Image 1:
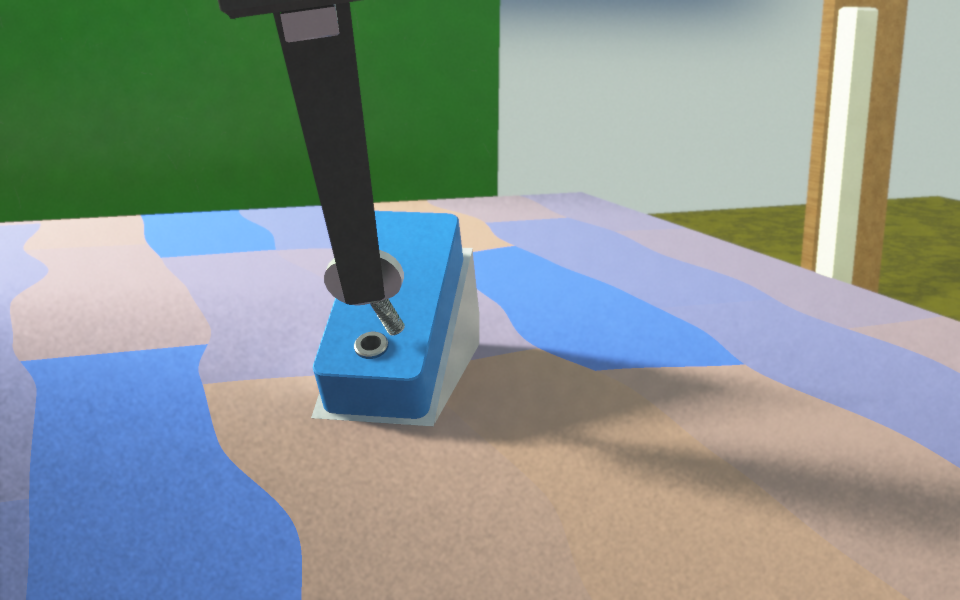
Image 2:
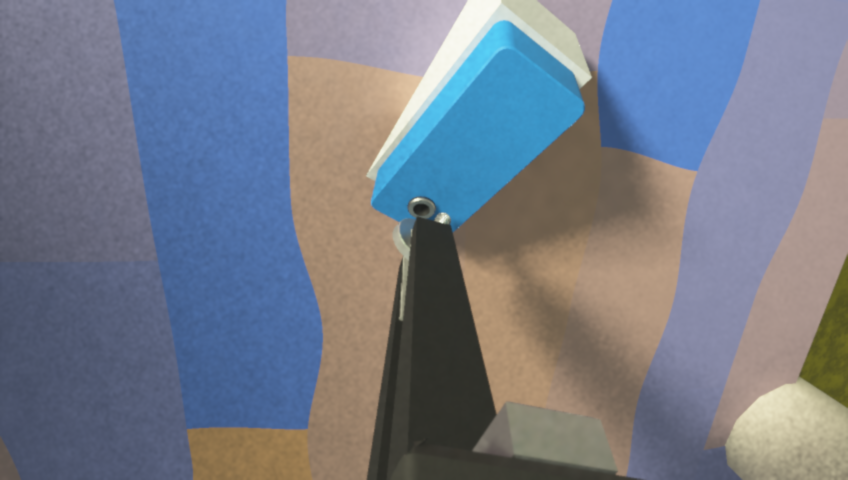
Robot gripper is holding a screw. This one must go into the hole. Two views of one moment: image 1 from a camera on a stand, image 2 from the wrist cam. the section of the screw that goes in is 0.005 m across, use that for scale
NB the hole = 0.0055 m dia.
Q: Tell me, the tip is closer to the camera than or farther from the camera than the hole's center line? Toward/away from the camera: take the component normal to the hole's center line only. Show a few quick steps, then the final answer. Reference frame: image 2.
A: Image 2: tip at (443, 219), hole at (421, 209)
Image 1: tip at (396, 329), hole at (370, 342)
Let g be the gap along the axis, d the offset away from image 2's camera, and s the offset to the right in image 2
s ≈ 7.4 mm
In image 2 it looks 2.3 mm out along the axis: 0.68 g + 0.73 d - 0.03 s = 2.3
In image 1 it looks 2.0 mm out along the axis: 0.7 g - 0.71 d + 0.14 s = 2.0
Solving: g = 2.5 mm, d = 1.1 mm
Answer: Farther
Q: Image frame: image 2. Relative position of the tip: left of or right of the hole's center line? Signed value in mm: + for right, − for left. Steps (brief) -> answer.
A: Tip at (443, 219), hole at (421, 209)
Gap along the axis ≈ 2.5 mm
Pushed straight in, it lands at (444, 214)
Its miss has a component of 23.0 px right
Scale that way ≈ 3.11 px/mm
Offset = 23.0 / 3.11 = 7.4 mm
Answer: 7.4
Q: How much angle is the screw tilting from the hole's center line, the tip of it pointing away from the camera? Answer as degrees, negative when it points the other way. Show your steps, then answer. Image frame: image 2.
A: Tip at (443, 219)
10 mm back along its center line: (434, 234)
If it were straight, that would be at (442, 242)
The difference has a component of 5.7 px closer to the camera
At about 2.29 px/mm, that's 5.7 / 2.29 = 2.5 mm
Its rear end leans asin(2.5 / 10) = 14° that way, so its tip points farther from the camera
Answer: 14
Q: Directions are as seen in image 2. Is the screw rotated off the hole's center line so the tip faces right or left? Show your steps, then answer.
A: Tip at (443, 219)
10 mm back along its center line: (434, 234)
If it were straight, that would be at (442, 242)
The difference has a component of 8.6 px left
At about 3.31 px/mm, that's 8.6 / 3.31 = 2.6 mm
Its rear end leans asin(2.6 / 10) = 15° that way, so its tip points right
Answer: Right
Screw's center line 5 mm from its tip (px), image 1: (388, 315)
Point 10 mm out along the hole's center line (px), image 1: (365, 316)
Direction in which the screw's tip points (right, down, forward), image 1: [0.41, 0.73, 0.55]
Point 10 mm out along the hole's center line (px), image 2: (419, 231)
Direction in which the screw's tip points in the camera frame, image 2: [0.31, -0.48, 0.82]
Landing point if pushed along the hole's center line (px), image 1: (398, 335)
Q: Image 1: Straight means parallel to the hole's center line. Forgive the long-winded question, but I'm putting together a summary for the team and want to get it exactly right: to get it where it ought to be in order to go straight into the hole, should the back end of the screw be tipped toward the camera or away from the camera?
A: Toward
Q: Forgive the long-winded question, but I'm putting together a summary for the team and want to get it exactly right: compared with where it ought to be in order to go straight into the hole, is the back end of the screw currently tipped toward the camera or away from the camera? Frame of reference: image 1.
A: Away
